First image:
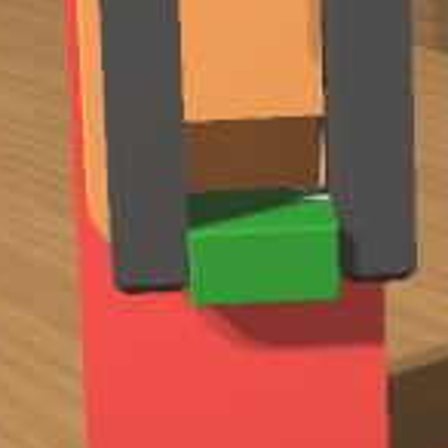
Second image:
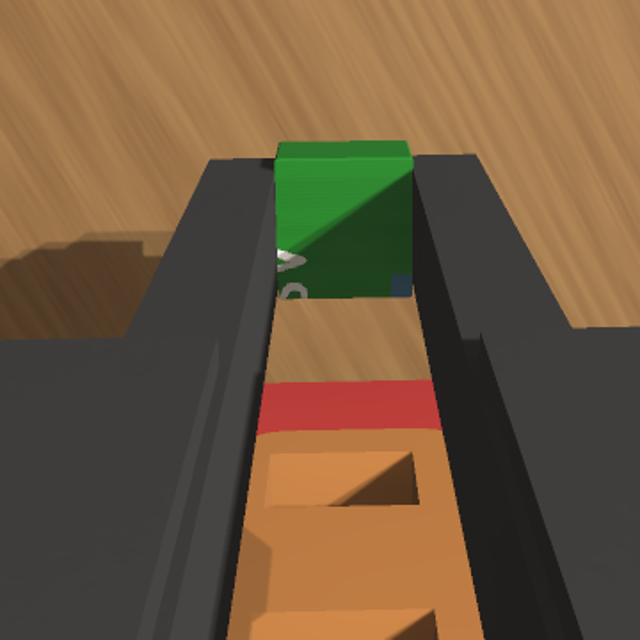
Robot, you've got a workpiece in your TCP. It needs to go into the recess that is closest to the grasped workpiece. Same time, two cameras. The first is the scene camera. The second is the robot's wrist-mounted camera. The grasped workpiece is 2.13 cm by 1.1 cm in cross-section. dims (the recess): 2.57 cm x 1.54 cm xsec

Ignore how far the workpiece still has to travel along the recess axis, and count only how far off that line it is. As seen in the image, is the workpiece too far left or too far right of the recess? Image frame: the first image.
Too far left

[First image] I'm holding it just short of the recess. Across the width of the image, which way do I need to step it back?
To the right.
